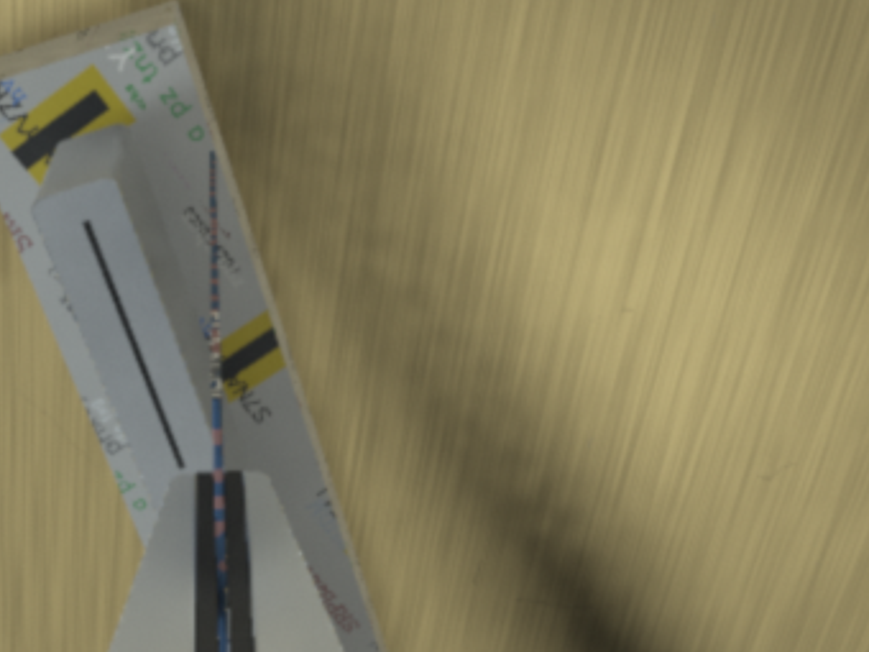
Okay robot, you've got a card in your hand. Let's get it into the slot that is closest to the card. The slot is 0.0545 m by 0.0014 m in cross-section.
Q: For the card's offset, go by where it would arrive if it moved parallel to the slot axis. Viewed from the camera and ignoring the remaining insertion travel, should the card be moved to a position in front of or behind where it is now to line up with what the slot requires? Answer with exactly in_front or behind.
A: behind
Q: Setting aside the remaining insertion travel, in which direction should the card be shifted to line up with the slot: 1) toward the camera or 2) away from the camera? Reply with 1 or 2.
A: 2
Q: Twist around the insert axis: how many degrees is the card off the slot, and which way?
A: 16°, clockwise
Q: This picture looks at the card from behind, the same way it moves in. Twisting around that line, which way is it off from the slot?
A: Clockwise.
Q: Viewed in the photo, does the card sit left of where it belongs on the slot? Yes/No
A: No
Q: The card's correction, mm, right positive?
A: -14.3 mm
